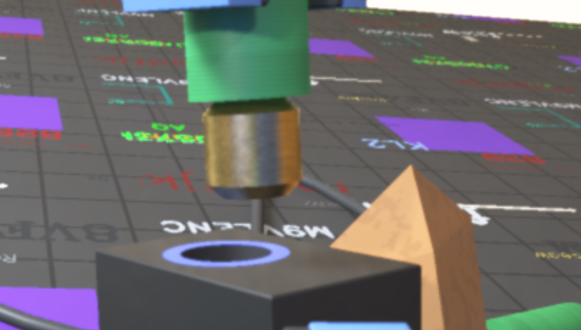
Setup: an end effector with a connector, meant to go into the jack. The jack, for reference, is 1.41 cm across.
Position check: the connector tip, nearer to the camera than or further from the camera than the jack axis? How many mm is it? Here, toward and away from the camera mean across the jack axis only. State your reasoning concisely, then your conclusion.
Tip at (255, 195), jack at (225, 253)
Gap along the axis ≈ 9.9 mm
Pushed straight in, it lands at (256, 262)
Its miss has a component of 9.9 px nearer to the camera
Scale that way ≈ 1.36 px/mm
Offset = 9.9 / 1.36 = 7.3 mm
=> 7.3 mm nearer
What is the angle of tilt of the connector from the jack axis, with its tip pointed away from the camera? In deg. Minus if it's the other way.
-1
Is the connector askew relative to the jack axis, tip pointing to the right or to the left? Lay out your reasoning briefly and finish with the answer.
Tip at (255, 195)
20 mm back along its center line: (247, 55)
If it were straight, that would be at (252, 54)
The difference has a component of 4.6 px to the left
At about 7.12 px/mm, that's 4.6 / 7.12 = 0.6 mm
Its back end leans asin(0.6 / 20) = 2° that way, so its tip points to the right
=> right
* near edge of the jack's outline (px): (225, 262)
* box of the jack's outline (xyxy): [179, 244, 272, 262]
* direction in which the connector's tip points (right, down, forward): [0.07, 0.99, 0.13]
